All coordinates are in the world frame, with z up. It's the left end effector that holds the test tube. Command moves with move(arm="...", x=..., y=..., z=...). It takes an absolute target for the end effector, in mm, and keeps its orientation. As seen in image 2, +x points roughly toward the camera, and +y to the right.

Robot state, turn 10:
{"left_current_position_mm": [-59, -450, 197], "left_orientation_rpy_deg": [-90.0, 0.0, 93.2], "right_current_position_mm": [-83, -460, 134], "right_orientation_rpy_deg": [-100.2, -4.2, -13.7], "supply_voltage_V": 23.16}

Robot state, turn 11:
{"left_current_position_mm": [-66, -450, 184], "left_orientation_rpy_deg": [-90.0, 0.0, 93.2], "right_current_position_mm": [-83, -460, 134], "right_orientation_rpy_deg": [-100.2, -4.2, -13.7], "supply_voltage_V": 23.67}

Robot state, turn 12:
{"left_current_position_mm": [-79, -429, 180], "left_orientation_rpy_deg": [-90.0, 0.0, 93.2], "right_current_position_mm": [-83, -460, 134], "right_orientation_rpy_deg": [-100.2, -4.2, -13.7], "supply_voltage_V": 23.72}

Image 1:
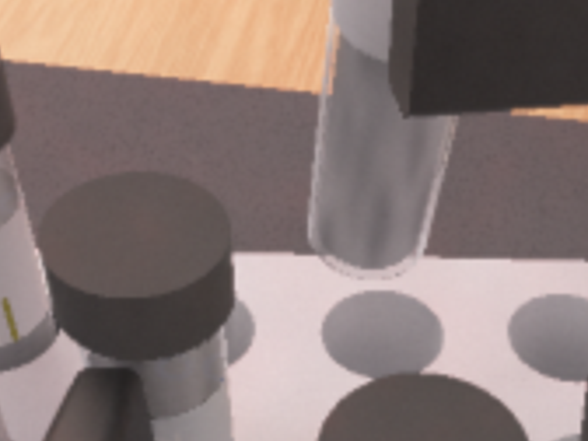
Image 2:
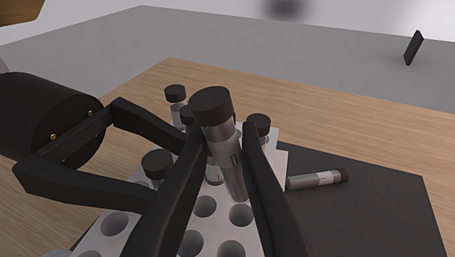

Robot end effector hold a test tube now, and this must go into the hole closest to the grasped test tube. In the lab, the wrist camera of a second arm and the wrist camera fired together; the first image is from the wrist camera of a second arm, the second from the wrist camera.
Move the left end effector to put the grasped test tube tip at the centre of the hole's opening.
move(arm="left", x=-75, y=-429, z=158)
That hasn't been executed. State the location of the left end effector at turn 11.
[-66, -450, 184]
